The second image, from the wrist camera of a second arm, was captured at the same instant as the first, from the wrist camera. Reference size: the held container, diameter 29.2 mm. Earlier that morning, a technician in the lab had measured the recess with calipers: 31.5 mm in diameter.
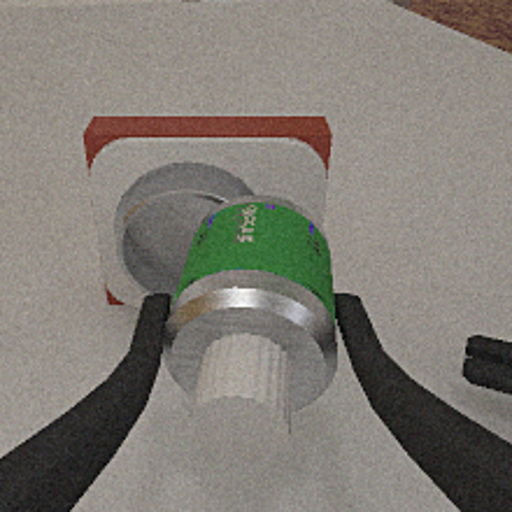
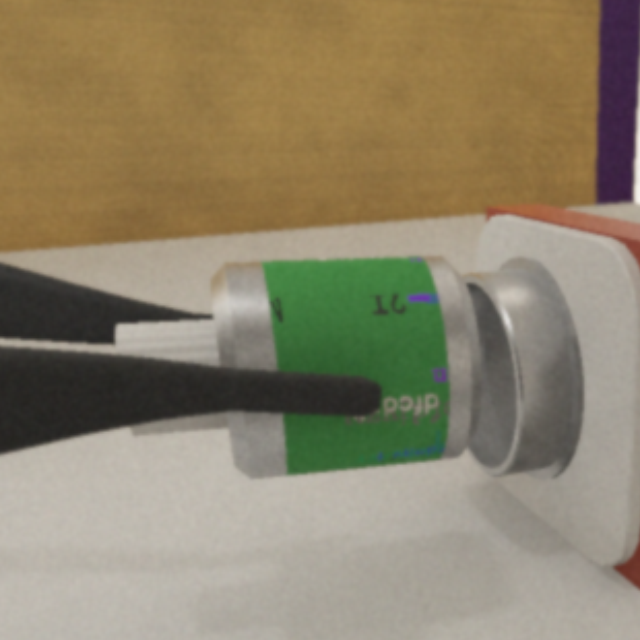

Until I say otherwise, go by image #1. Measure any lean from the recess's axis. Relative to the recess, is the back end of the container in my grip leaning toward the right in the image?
No
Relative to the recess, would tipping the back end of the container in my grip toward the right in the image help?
Yes
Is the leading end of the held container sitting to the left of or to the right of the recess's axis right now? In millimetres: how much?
right, 16 mm
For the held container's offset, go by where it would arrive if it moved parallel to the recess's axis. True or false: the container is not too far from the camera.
True
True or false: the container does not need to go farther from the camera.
False
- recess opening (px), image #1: (188, 253)
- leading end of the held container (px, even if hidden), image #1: (261, 249)
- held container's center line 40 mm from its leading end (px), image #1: (242, 402)
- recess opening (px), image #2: (478, 377)
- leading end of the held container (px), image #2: (458, 358)
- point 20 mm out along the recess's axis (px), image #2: (363, 392)
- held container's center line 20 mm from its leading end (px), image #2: (320, 367)
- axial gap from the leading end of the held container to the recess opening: 10 mm
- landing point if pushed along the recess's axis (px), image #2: (518, 350)
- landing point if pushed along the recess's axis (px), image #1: (258, 224)
